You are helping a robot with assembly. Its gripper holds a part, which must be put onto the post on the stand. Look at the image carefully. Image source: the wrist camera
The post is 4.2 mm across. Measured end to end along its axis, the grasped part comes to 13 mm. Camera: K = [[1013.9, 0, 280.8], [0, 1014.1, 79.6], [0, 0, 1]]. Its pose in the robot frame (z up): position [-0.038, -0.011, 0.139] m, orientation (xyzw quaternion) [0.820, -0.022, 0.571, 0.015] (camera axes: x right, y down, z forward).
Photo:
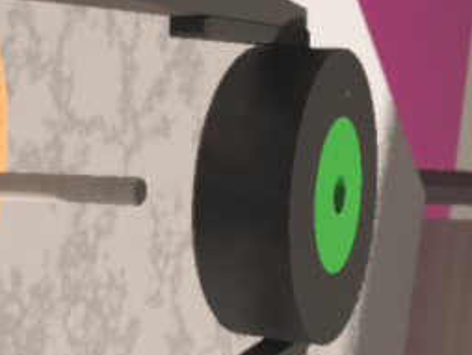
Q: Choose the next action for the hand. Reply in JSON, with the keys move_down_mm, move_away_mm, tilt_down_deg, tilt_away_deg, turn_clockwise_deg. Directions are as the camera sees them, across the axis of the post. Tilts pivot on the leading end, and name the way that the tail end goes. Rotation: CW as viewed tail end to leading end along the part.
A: {"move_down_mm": 1.2, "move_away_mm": -0.1, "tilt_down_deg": -2, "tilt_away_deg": 0, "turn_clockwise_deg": 0}
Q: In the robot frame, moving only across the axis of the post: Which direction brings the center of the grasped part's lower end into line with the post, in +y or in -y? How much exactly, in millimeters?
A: 1.2 mm -y
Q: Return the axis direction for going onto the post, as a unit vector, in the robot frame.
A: [0.00, 0.00, -1.00]
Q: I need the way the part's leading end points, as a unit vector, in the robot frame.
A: [0.00, 0.04, -1.00]
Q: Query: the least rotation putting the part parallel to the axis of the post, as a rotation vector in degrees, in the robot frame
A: [-2, 0, 0]
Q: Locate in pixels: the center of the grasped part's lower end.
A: [250, 187]
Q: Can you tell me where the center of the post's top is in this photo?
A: [141, 191]
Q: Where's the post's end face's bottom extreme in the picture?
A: [140, 206]
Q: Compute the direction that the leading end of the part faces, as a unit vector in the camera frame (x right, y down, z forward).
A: [-0.94, -0.04, 0.35]
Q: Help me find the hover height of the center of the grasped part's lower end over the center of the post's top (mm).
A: 17.0
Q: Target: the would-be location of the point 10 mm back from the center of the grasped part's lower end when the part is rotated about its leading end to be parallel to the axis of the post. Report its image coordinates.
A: [318, 190]
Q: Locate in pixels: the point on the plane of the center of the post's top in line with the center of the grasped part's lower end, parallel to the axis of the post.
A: [142, 183]
